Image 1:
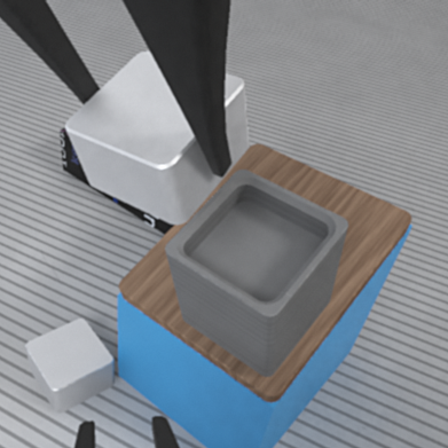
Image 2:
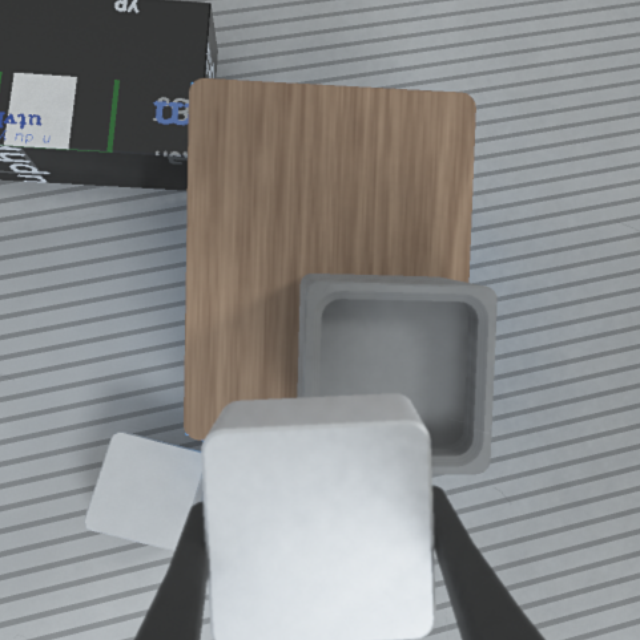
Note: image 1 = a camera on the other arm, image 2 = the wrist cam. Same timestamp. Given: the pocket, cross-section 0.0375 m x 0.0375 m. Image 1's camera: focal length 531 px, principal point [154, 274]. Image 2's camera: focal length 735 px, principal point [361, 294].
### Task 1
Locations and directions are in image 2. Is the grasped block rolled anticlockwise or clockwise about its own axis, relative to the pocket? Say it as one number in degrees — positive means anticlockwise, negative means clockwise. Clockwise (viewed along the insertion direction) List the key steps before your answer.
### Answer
Across its leading end, its midline runs from [227, 495] to [413, 485]
Matched to the pocket, that would run from [227, 489] to [413, 492]
So it's rolled about 4° anticlockwise
Answer: 4
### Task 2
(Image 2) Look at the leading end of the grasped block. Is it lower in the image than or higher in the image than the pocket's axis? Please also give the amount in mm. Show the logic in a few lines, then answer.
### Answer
Leading end at [320, 490], pocket at [400, 380]
Gap along the axis ≈ 35.8 mm
Pushed straight in, it lands at [313, 440]
Its miss has a component of 57.7 px toward the bottom of the picture
Scale that way ≈ 4.21 px/mm
Offset = 57.7 / 4.21 = 13.7 mm
Answer: 13.7 mm lower
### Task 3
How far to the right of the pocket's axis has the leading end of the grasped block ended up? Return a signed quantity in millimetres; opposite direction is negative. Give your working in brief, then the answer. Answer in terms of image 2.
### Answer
Leading end at [320, 490], pocket at [400, 380]
Gap along the axis ≈ 35.8 mm
Pushed straight in, it lands at [313, 440]
Its miss has a component of 86.9 px to the left
Scale that way ≈ 4.25 px/mm
Offset = 86.9 / 4.25 = 20.4 mm
Answer: -20.4
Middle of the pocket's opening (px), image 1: [254, 235]
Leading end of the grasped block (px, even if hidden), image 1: [168, 164]
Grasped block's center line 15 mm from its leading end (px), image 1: [158, 123]
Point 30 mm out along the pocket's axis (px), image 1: [254, 174]
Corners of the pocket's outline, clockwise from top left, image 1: [243, 177], [335, 223], [269, 303], [177, 246]
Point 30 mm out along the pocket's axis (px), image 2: [424, 408]
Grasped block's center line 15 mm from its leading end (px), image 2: [320, 521]
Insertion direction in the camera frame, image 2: [-0.11, -0.07, 0.99]
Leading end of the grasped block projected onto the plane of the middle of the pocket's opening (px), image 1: [182, 236]
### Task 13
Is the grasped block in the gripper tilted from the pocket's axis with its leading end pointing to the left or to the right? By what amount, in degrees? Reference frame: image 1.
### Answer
2° right
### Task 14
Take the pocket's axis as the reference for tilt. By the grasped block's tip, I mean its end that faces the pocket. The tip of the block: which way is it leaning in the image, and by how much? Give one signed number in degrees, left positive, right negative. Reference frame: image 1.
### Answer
-2°
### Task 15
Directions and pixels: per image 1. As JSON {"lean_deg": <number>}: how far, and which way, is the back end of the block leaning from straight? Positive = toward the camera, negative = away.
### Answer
{"lean_deg": -2}
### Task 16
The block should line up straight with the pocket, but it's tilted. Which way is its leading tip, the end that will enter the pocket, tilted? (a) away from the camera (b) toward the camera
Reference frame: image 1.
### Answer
b
